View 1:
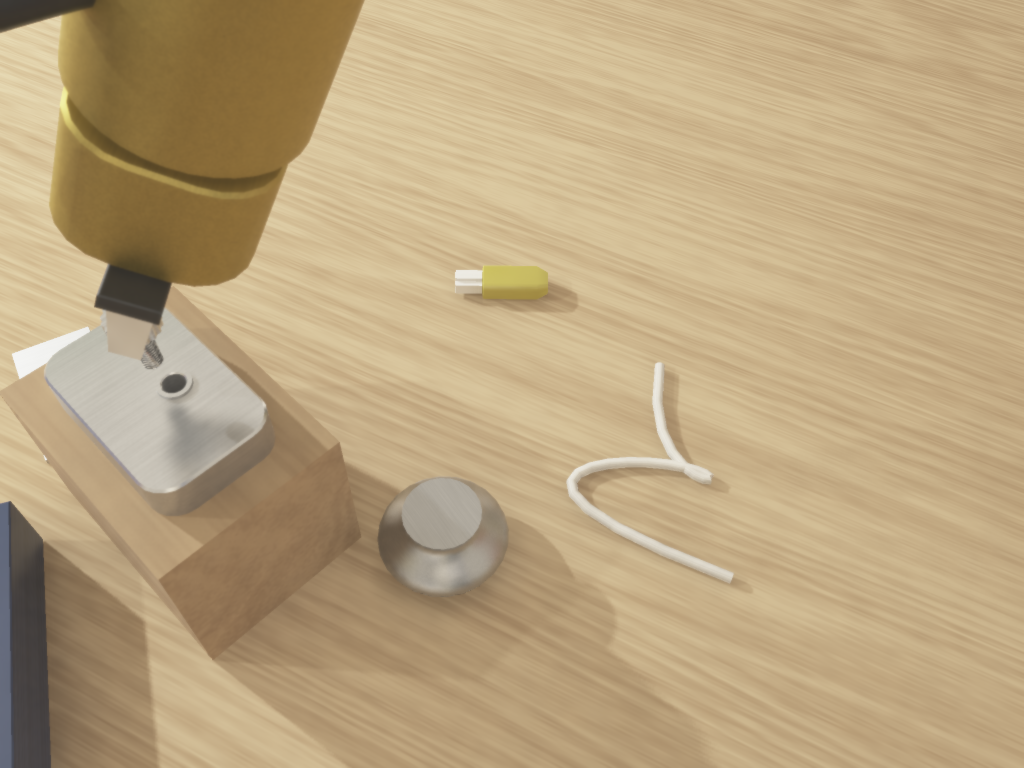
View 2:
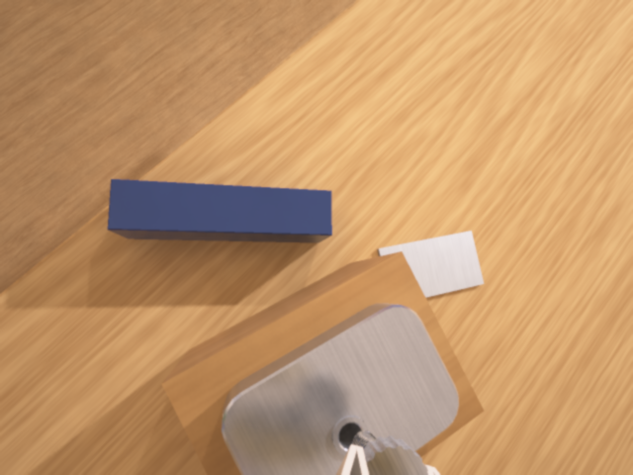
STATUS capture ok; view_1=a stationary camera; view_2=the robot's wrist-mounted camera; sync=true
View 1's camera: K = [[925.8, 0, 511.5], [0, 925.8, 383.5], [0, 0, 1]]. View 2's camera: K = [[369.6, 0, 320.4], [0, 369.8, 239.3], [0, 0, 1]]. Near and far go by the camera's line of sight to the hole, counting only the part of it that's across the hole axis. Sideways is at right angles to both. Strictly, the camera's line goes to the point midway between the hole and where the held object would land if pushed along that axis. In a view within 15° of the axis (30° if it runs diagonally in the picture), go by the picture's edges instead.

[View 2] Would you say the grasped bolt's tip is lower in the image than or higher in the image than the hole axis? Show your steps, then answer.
Tip at (363, 442), hole at (351, 436)
Gap along the axis ≈ 14.9 mm
Pushed straight in, it lands at (350, 426)
Its miss has a component of 10.2 px toward the top of the picture
Scale that way ≈ 2.88 px/mm
Offset = 10.2 / 2.88 = 3.5 mm
Answer: higher

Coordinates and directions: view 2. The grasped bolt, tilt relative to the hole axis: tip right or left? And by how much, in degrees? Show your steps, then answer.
Tip at (363, 442)
20 mm back along its center line: (384, 471)
If it were straight, that would be at (387, 472)
The difference has a component of 2.9 px left
At about 3.41 px/mm, that's 2.9 / 3.41 = 0.9 mm
Its back end leans asin(0.9 / 20) = 3° that way, so its tip points right
Answer: right, 3 deg
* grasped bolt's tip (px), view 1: (153, 361)
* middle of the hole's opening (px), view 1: (173, 382)
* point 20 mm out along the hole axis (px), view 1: (159, 350)
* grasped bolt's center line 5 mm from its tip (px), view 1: (149, 353)
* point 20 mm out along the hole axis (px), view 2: (369, 461)
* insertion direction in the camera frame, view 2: [-0.22, 0.13, 0.97]
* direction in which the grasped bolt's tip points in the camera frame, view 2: [-0.17, 0.14, 0.97]
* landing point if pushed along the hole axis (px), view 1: (164, 385)
